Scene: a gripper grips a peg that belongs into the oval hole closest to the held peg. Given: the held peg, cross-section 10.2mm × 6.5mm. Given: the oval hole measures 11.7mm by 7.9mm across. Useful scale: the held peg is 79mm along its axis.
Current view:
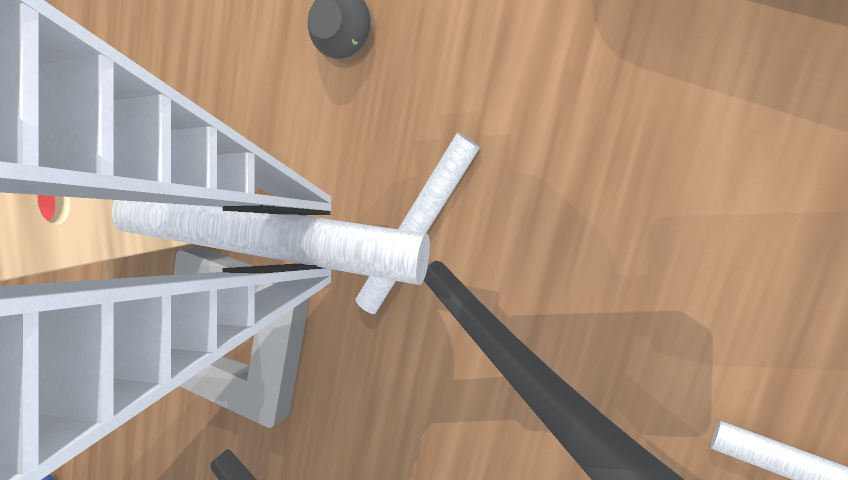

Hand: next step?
Swing the peg's tail end 8° toward the top of the picture, pivoting on its tip. Turn it 8° anticlockwise, as seen from its tail end. Shift the peg 2.9 mm toward the top of the picture and 1.6 mm nearer to the camera. Then push it straight in.
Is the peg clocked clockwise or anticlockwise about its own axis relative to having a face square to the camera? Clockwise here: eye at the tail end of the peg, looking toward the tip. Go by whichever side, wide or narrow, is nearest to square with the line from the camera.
Anticlockwise
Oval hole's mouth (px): (53, 200)
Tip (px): (123, 210)
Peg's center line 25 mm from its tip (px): (204, 223)
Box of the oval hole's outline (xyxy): [38, 178, 68, 223]
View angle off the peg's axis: 42°
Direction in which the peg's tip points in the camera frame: [-0.92, -0.14, 0.36]
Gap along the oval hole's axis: 22.2 mm
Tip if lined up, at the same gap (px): (116, 198)
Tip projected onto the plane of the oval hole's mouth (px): (60, 211)
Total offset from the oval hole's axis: 3.4 mm
